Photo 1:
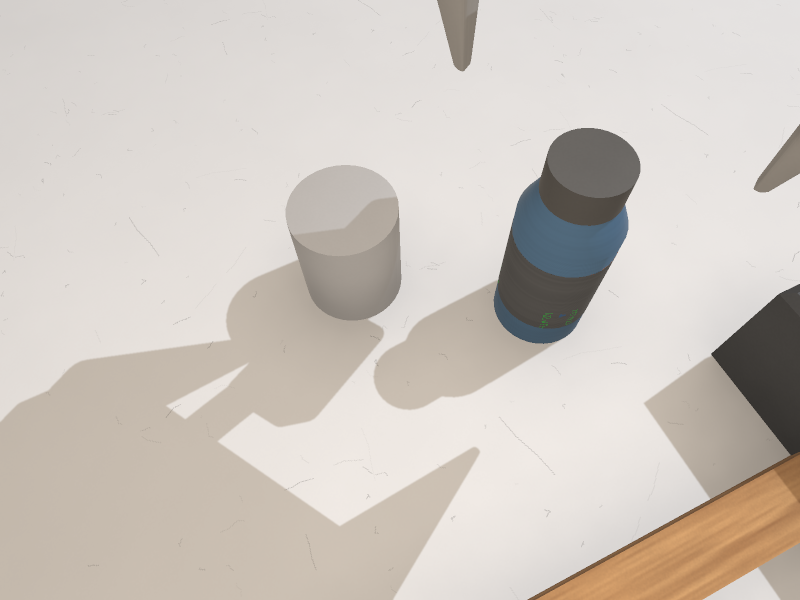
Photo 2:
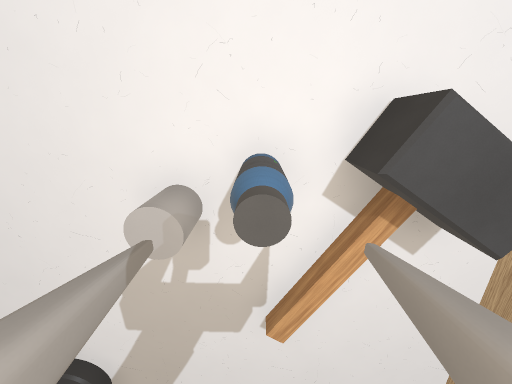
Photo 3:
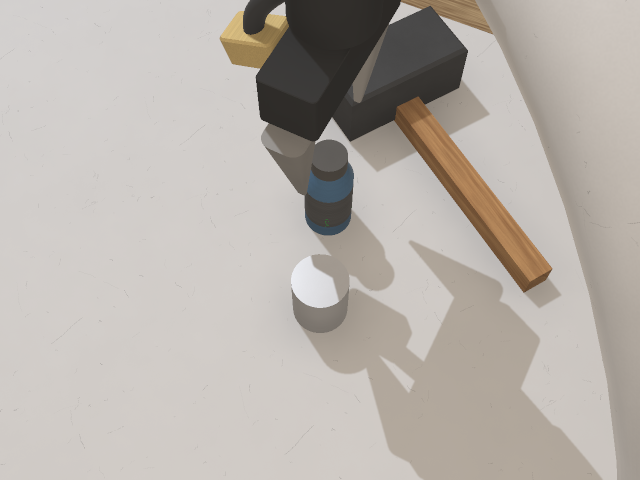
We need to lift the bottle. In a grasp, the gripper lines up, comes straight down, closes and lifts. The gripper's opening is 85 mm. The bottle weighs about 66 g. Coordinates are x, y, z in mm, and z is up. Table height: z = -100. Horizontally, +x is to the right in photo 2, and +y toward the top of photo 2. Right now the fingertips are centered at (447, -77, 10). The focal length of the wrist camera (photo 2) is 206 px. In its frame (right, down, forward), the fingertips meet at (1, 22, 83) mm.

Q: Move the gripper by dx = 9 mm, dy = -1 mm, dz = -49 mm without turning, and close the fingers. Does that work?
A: Yes

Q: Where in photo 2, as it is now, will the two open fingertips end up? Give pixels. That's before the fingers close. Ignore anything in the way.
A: (205, 201) and (342, 203)

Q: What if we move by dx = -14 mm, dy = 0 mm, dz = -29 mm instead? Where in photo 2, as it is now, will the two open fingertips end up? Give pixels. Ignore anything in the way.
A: (153, 214) and (312, 216)

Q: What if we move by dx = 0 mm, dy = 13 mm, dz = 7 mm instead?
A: (137, 223) and (381, 227)

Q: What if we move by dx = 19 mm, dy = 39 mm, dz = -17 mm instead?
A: (203, 143) and (408, 144)

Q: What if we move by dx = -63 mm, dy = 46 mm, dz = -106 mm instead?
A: (130, 122) and (233, 123)

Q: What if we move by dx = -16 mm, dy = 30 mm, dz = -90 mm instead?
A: (182, 144) and (293, 145)

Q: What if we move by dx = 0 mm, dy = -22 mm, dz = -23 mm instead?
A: (180, 255) and (337, 258)

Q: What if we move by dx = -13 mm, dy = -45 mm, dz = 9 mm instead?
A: (129, 346) and (326, 351)
